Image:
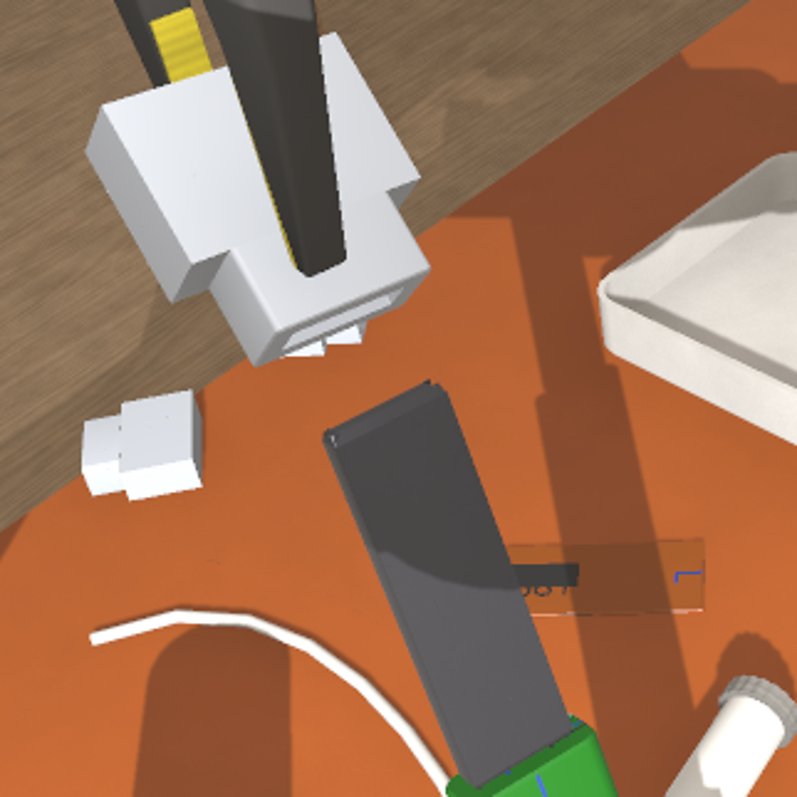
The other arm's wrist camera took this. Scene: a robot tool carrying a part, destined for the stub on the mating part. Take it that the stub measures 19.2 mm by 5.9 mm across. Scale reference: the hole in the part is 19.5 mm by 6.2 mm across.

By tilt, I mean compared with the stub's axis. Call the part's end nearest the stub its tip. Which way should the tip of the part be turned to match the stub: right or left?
Left
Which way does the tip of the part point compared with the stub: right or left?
Right
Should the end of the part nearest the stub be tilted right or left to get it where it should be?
left
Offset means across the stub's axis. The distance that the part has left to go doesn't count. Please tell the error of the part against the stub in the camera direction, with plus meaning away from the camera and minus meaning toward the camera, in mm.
+2.1 mm
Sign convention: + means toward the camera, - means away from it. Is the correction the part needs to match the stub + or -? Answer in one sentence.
The correction is +.
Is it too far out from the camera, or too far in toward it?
Too far out from the camera, 2.1 mm.
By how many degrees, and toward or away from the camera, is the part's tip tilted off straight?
28.6 degrees, toward the camera.
